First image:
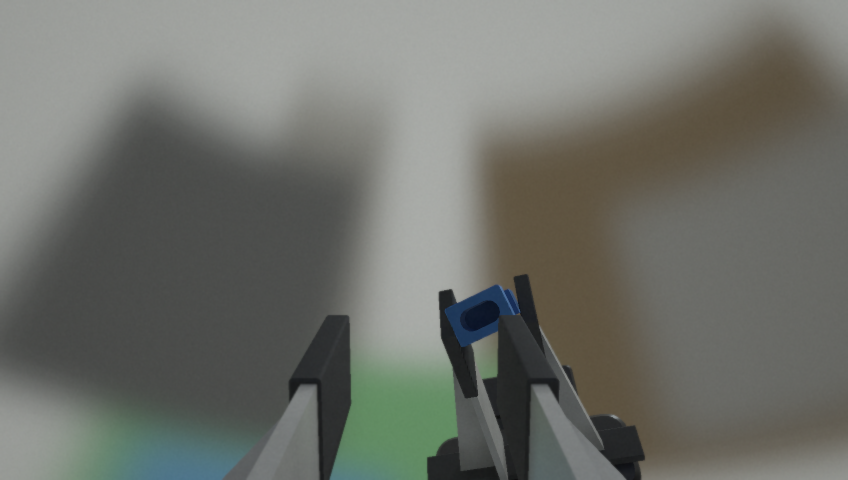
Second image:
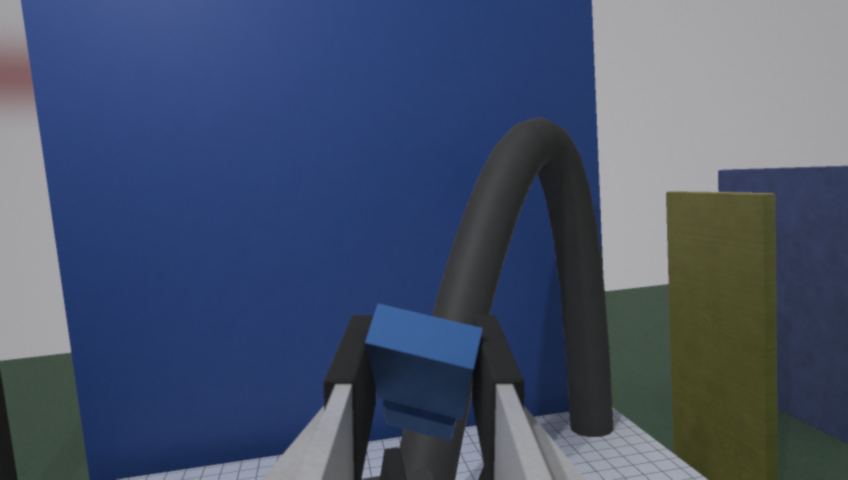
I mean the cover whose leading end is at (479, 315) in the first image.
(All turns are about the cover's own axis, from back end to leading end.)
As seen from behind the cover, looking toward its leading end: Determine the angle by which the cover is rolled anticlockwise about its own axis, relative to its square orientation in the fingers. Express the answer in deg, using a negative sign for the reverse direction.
-14.4
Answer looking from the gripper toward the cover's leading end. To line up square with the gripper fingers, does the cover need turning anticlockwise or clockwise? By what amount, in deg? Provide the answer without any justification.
14.4° anticlockwise
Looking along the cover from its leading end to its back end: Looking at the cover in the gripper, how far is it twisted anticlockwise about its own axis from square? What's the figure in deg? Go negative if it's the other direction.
14.4
